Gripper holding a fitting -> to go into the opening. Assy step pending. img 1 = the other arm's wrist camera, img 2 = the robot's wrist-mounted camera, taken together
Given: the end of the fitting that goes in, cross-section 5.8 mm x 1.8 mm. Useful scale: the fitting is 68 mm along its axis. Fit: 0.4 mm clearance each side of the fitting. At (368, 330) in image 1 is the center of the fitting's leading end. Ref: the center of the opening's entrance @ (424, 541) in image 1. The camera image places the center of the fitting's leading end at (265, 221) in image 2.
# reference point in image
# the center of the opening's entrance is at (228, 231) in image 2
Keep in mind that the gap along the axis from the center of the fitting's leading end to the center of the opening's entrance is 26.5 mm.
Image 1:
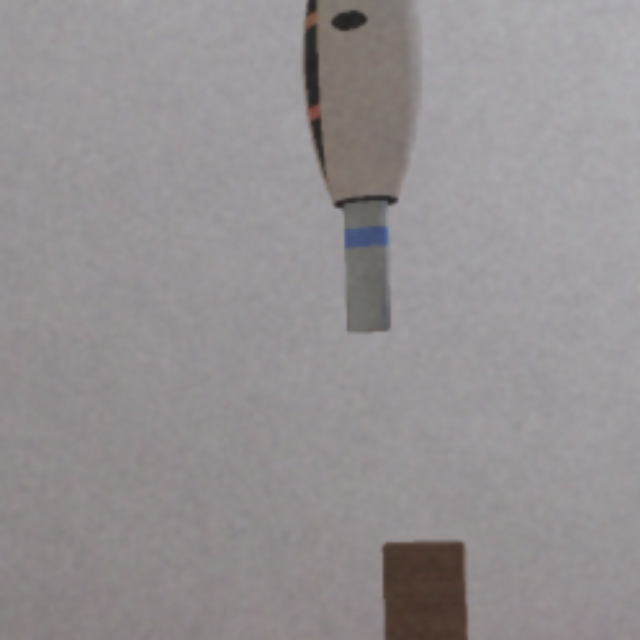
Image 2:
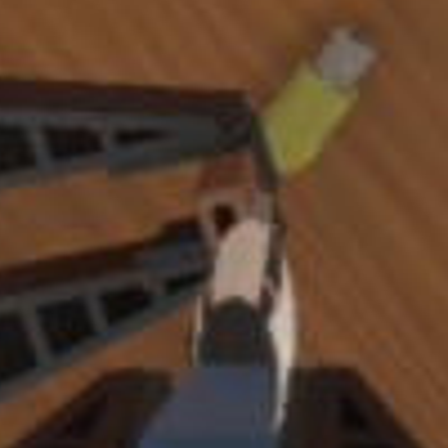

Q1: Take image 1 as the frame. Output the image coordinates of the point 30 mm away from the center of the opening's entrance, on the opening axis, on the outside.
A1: (418, 287)
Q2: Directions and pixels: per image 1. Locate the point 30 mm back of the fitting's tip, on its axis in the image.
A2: (362, 85)
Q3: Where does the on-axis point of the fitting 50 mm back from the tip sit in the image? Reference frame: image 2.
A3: (231, 420)
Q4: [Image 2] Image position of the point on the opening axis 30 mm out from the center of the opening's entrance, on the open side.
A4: (206, 320)
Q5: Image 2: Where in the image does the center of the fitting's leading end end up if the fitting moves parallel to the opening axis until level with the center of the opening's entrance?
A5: (277, 153)
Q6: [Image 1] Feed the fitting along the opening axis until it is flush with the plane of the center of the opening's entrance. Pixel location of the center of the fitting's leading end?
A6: (374, 543)
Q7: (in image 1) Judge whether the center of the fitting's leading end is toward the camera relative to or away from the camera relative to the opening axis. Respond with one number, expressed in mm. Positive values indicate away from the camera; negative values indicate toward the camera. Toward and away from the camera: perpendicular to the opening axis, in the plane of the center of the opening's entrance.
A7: 8.4
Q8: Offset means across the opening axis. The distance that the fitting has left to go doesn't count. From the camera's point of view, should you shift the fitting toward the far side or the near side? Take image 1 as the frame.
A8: The near side
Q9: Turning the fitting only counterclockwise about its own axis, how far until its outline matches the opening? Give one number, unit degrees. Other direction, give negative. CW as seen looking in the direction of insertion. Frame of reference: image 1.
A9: 15
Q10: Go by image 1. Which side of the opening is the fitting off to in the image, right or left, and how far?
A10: Left, 6.1 mm
